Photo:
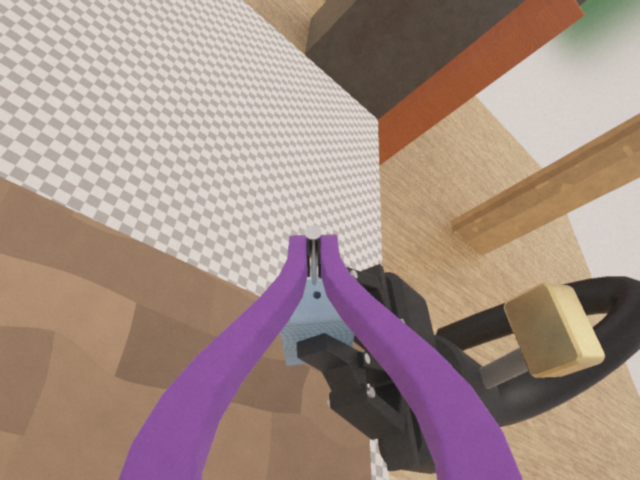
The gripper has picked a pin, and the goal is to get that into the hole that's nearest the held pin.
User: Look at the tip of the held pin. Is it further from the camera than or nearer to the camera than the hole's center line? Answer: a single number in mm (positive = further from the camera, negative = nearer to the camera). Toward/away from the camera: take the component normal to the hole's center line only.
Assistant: -0.5

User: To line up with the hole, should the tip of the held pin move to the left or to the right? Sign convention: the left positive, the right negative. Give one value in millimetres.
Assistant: -0.9

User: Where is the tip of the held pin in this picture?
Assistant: [314, 285]

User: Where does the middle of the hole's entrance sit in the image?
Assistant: [317, 294]

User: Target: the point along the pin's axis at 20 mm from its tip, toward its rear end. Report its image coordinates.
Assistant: [313, 258]

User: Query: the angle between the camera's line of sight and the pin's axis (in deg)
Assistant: 28

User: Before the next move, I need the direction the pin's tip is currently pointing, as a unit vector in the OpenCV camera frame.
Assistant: [0.00, 0.55, 0.84]

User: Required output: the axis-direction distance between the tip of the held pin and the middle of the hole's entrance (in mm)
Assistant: 8.9

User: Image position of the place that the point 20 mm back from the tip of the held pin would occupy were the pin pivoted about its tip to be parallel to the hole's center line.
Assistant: [313, 258]

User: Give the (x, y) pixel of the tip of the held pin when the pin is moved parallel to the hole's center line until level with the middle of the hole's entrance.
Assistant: [314, 295]
